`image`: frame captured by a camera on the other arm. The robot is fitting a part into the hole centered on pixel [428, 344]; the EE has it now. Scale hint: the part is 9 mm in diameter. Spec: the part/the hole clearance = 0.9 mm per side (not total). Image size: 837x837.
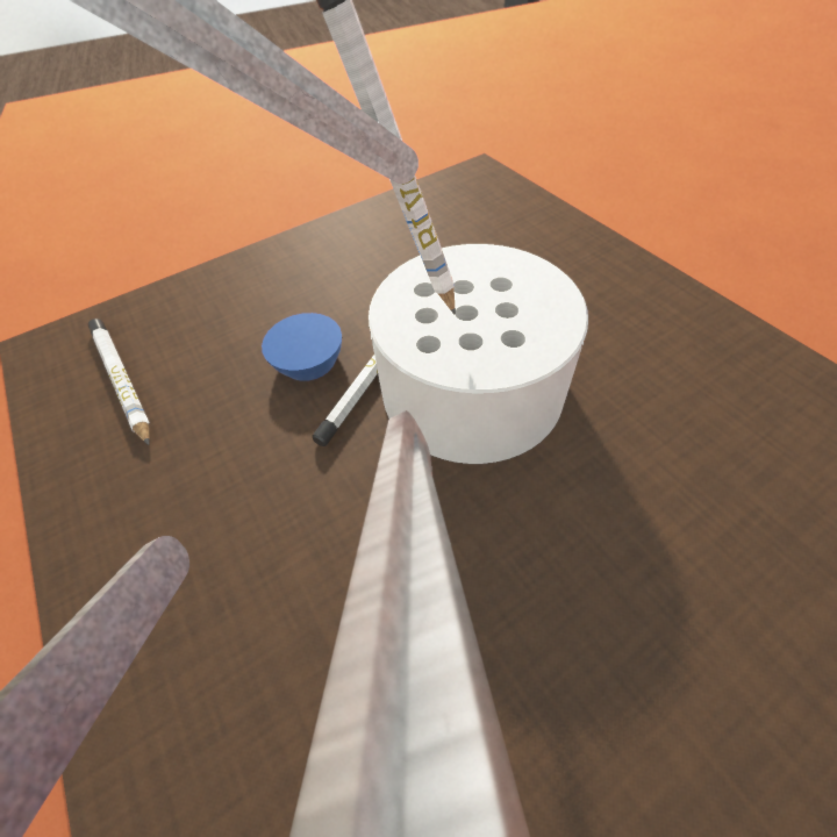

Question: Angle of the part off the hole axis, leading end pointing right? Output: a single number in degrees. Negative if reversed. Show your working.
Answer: Leading end at x=454, y=314
50 mm back along its center line: x=412, y=202
If it were straight, that would be at x=455, y=199
The difference has a component of 43.7 px left
At about 2.94 px/mm, that's 43.7 / 2.94 = 14.9 mm
Its rear end leans asin(14.9 / 50) = 17° that way, so its leading end points right
Answer: 17

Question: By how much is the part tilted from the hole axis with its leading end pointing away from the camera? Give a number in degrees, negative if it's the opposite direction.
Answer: -5

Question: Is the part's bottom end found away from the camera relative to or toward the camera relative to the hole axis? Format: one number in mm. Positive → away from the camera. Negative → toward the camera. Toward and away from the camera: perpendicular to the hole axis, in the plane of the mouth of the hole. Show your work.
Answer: Leading end at x=454, y=314, hole at x=428, y=344
Gap along the axis ≈ 11.8 mm
Pushed straight in, it lands at x=454, y=334
Its miss has a component of 9.1 px away from the camera
Scale that way ≈ 1.63 px/mm
Offset = 9.1 / 1.63 = 5.6 mm
Answer: 5.6
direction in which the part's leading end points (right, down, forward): [0.35, 0.61, 0.71]
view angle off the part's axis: 54 degrees
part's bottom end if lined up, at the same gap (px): x=427, y=324
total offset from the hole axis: 12.7 mm
